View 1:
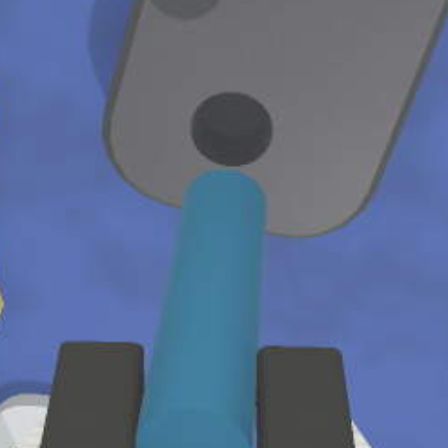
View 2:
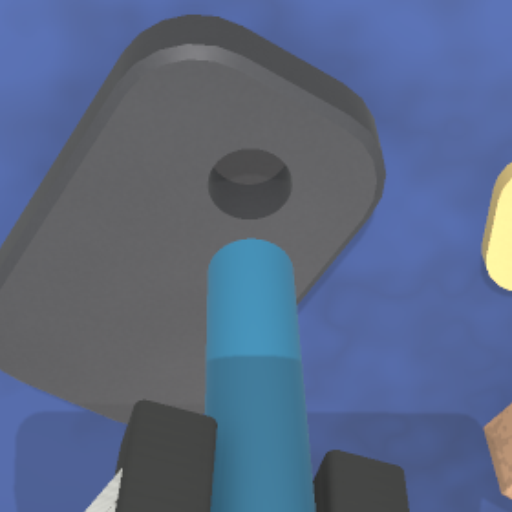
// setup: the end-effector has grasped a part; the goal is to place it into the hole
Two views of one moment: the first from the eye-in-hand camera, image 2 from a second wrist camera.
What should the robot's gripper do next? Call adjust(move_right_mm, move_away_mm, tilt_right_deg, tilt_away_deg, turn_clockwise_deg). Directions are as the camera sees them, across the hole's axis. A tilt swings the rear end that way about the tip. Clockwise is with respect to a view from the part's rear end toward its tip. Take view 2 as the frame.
adjust(0.3, 0.3, 0, 0, 0)
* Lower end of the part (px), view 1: (225, 206)
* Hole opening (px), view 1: (231, 129)
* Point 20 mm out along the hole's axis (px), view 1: (222, 201)
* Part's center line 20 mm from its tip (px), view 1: (212, 301)
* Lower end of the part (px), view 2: (250, 273)
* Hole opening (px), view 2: (250, 184)
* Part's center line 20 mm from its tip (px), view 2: (254, 387)
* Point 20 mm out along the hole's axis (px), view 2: (253, 272)
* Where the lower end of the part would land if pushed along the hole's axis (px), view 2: (247, 182)
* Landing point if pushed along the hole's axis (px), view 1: (234, 131)
